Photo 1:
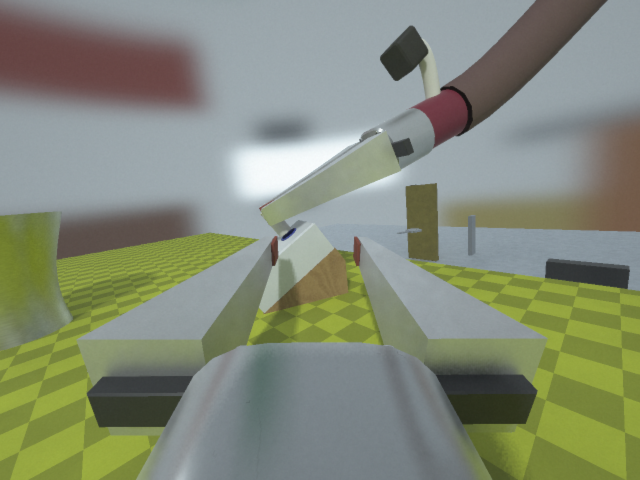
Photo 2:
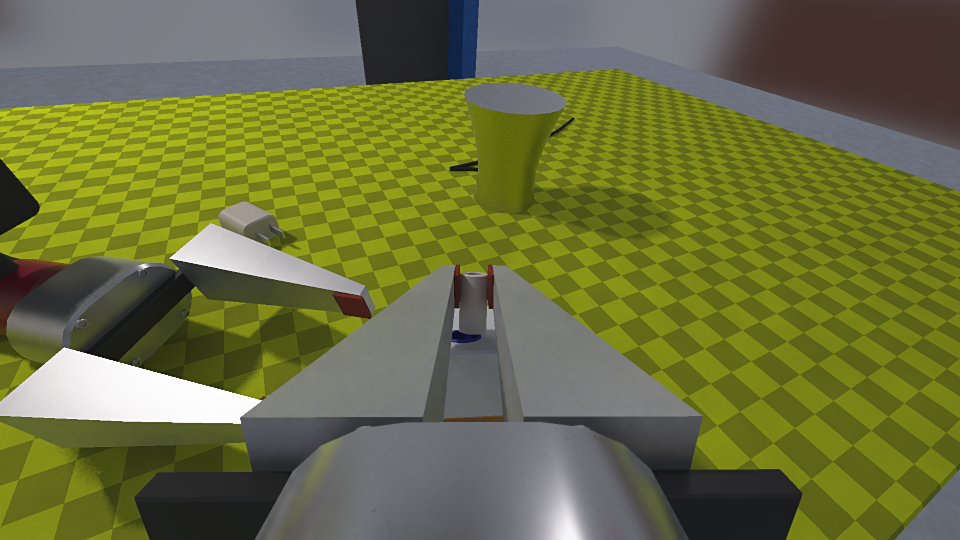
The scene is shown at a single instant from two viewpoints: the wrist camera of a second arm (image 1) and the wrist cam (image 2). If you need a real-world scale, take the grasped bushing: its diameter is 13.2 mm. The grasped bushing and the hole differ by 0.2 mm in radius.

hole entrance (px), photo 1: [288, 233]
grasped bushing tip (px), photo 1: [285, 232]
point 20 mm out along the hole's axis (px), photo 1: [274, 217]
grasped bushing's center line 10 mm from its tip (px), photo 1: [278, 224]
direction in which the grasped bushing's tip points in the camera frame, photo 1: [0.60, 0.74, 0.29]
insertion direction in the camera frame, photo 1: [0.59, 0.74, 0.33]
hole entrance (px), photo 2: [462, 334]
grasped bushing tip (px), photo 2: [472, 330]
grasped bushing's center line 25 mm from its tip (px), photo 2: [474, 278]
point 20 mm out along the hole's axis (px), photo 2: [462, 293]
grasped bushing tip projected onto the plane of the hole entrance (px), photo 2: [472, 333]
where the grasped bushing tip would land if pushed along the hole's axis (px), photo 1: [286, 233]
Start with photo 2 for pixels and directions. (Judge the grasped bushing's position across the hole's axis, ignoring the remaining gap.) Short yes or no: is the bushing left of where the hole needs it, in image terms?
No
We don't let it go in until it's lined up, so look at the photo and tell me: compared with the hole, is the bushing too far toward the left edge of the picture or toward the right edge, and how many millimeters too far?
Toward the right edge, 5 mm
